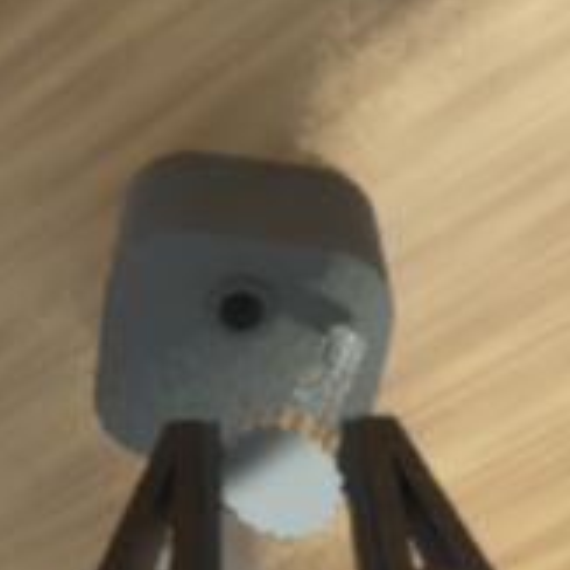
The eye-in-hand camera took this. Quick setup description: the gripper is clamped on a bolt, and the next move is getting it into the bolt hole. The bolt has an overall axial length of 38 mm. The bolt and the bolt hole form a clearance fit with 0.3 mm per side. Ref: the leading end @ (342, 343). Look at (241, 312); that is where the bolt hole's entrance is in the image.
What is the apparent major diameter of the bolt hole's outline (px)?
48 px

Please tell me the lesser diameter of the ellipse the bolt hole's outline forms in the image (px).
40 px

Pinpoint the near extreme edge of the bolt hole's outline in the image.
(240, 291)

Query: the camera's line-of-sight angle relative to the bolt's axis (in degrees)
27°

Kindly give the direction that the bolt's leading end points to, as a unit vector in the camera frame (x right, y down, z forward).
[0.32, -0.35, 0.88]

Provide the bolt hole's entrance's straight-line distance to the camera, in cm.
17.3 cm

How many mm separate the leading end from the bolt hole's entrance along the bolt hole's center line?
2.7 mm

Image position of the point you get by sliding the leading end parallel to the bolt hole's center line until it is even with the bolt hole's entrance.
(341, 333)

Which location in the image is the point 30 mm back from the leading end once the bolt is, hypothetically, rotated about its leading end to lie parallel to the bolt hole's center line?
(360, 486)

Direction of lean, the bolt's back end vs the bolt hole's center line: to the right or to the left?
Left

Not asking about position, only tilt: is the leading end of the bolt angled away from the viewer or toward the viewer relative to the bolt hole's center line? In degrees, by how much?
Away, 9°

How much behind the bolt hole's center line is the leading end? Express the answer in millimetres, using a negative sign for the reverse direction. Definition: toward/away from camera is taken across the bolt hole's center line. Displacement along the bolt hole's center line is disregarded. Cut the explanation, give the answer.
4.3

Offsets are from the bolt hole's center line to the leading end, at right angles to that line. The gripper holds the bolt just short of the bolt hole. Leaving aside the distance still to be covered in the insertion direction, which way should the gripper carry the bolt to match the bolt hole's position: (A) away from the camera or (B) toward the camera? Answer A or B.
B
